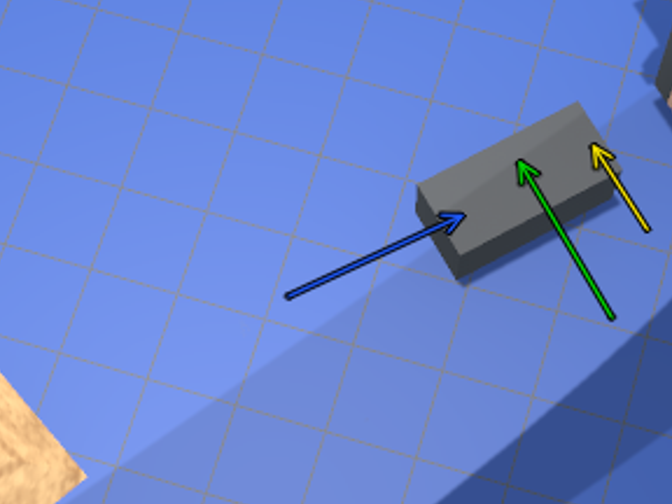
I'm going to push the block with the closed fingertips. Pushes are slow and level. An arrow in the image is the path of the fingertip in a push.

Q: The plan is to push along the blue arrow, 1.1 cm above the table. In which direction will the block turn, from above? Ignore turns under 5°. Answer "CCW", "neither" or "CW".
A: neither

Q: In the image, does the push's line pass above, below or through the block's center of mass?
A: Through it

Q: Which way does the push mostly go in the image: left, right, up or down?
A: right
